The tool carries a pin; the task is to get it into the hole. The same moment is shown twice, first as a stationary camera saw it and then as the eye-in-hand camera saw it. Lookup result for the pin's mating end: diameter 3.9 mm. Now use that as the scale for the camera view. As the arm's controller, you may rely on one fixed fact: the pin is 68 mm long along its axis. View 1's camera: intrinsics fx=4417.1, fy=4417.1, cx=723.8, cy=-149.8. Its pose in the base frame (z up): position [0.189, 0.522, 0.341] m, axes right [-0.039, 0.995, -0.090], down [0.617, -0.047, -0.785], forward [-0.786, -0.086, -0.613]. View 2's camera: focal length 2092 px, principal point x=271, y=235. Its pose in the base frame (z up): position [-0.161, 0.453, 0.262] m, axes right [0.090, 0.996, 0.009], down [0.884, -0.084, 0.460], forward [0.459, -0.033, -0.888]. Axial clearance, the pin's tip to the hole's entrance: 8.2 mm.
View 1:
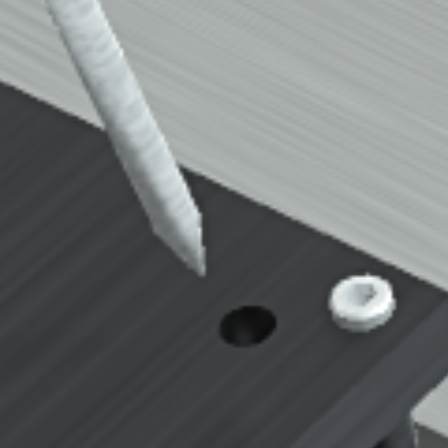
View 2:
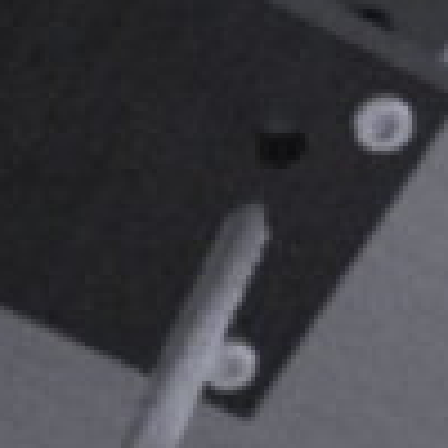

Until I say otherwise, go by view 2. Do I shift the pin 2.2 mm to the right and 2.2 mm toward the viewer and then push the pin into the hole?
No. Swing the pin's rear end 11° to the right, pivoting on its tip. Then make that move, and push it straight in.
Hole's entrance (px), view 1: x=247, y=326
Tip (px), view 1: x=201, y=273
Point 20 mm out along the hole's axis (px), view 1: x=209, y=150
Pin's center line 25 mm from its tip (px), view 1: x=92, y=48
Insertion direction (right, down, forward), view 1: [0.09, 0.79, 0.61]
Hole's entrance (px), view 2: x=279, y=144
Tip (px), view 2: x=257, y=203
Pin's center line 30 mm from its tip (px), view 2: x=183, y=366
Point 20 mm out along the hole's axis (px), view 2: x=282, y=241
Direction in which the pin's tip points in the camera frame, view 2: [0.19, -0.45, 0.87]
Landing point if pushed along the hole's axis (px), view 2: x=257, y=165
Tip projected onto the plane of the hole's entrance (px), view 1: x=217, y=343
